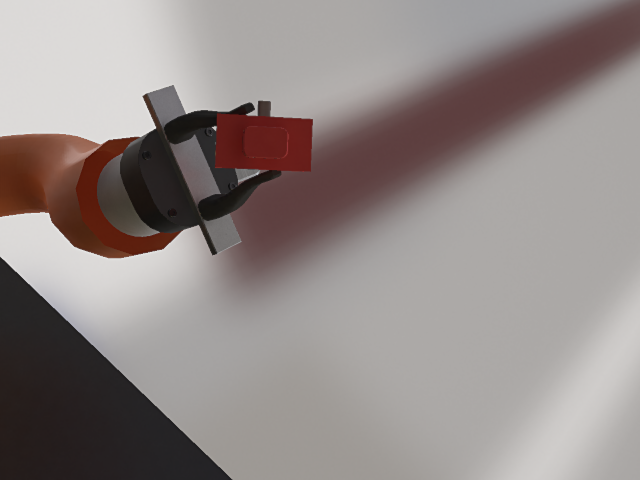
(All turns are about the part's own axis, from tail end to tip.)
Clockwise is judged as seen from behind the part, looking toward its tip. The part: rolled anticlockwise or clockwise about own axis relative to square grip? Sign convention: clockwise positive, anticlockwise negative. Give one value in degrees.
-25
